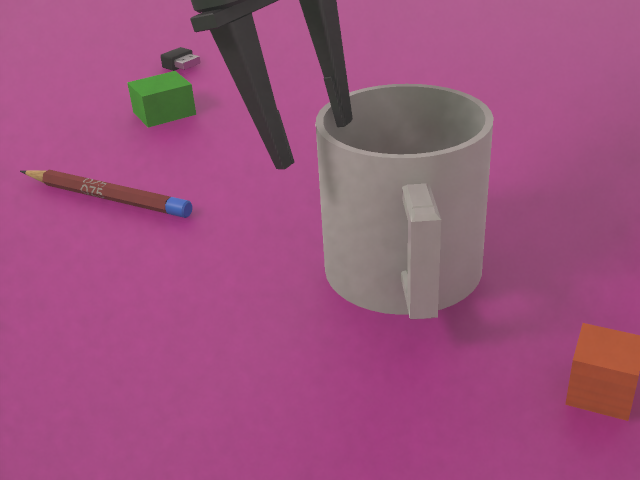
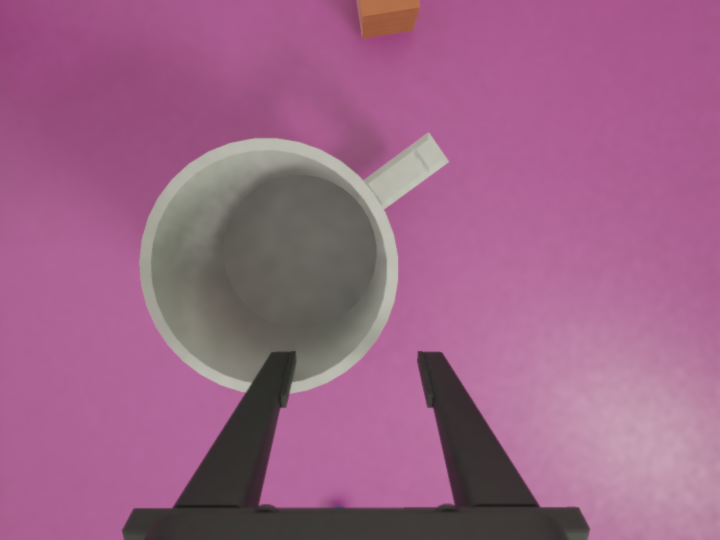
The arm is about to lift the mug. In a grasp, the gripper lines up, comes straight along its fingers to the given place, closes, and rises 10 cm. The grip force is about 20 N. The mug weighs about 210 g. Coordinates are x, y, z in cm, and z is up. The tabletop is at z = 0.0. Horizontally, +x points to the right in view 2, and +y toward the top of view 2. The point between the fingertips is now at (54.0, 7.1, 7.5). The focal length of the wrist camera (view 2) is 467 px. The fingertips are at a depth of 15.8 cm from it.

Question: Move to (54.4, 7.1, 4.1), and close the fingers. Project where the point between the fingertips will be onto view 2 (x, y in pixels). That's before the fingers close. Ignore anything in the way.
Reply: (366, 334)

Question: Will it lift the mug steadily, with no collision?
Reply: No.
